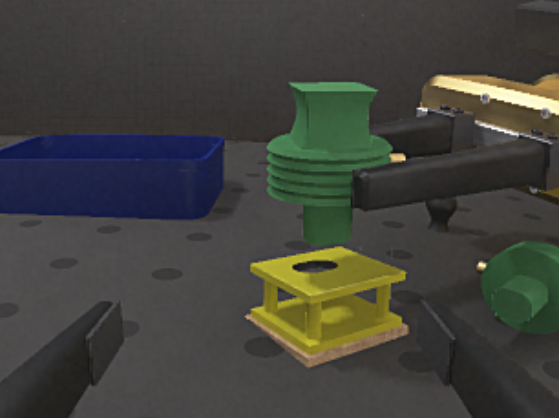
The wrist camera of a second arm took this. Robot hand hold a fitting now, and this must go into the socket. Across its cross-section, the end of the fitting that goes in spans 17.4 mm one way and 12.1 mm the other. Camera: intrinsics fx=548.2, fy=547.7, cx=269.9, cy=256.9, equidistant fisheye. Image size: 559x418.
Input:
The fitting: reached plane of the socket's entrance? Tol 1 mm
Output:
no
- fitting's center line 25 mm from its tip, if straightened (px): (328, 167)
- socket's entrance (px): (315, 266)
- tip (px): (327, 237)
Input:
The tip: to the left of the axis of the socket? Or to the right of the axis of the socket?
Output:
right
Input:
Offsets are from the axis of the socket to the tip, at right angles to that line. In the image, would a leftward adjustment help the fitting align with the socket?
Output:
Yes
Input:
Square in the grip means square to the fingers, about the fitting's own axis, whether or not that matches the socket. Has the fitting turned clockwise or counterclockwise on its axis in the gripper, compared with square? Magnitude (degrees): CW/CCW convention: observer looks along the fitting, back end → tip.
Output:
21° clockwise
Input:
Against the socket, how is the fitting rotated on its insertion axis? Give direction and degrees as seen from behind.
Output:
Clockwise 21°
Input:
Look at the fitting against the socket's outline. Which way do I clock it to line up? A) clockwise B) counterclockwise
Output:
B
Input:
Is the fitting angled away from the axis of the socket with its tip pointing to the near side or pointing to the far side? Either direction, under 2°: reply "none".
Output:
far side
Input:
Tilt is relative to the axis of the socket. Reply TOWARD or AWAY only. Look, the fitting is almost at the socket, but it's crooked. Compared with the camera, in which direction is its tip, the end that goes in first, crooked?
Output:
AWAY
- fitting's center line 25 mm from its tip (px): (329, 169)
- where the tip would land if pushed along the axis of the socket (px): (326, 269)
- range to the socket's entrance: 20.0 cm
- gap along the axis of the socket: 11.9 mm
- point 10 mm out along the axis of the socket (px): (315, 239)
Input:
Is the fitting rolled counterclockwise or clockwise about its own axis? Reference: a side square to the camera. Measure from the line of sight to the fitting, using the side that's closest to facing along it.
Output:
counterclockwise
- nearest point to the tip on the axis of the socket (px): (316, 234)
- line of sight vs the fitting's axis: 66°
